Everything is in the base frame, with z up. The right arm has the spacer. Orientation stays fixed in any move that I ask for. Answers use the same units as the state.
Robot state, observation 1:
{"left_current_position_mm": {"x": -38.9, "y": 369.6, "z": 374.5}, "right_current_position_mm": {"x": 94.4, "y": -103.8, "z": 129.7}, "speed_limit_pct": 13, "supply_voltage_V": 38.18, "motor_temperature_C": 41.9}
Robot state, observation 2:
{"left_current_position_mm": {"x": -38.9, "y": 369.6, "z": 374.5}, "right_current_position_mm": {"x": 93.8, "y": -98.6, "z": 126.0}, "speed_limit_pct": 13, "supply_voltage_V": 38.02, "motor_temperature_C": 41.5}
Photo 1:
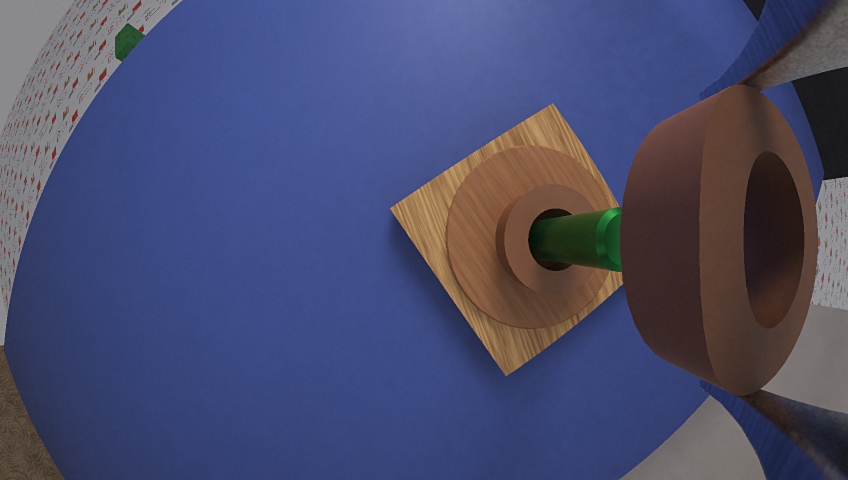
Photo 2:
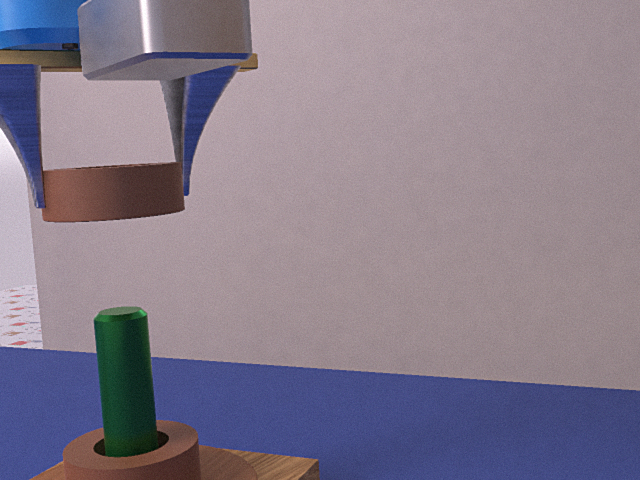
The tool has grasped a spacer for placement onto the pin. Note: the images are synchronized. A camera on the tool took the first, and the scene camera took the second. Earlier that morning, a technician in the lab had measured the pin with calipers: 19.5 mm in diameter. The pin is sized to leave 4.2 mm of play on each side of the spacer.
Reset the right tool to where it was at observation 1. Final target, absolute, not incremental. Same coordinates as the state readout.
{"x": 94.4, "y": -103.8, "z": 129.7}
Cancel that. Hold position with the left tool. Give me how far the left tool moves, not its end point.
{"x": 0.0, "y": 0.0, "z": 0.0}
